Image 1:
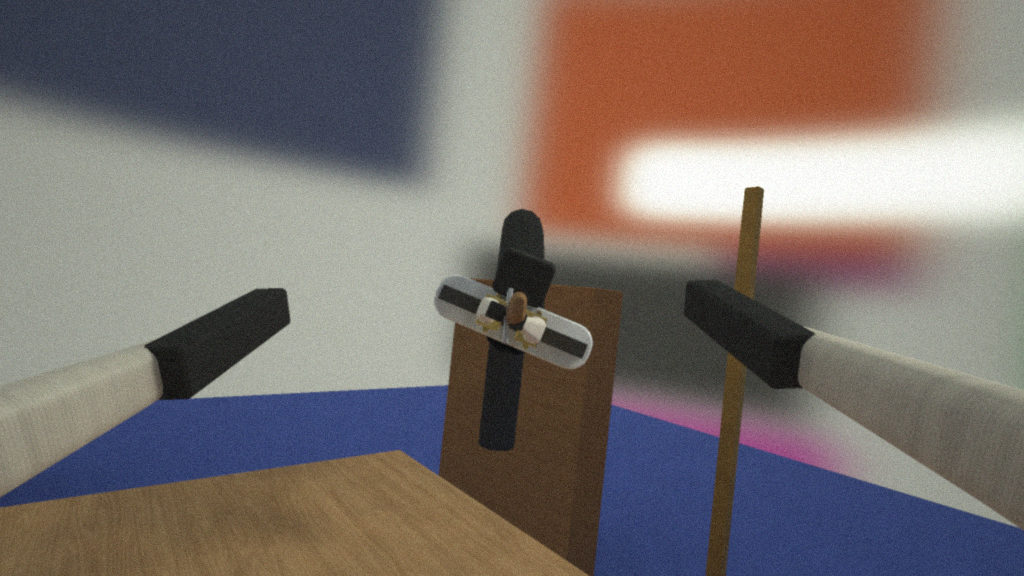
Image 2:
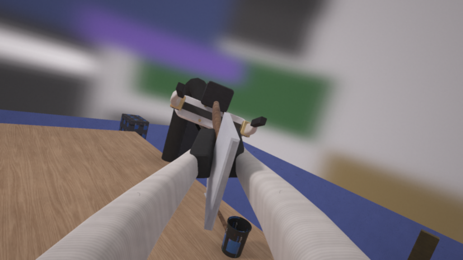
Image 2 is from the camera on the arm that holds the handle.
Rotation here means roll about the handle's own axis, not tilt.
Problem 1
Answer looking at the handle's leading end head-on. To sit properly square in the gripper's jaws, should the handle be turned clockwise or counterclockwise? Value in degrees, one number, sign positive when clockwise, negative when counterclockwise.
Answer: 17
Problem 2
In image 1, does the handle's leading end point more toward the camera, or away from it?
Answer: Toward
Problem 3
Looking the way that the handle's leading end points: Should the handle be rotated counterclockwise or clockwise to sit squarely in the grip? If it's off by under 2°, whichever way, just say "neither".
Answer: Counterclockwise
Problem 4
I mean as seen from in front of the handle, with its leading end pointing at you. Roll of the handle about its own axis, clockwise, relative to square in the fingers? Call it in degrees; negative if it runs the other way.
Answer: -17
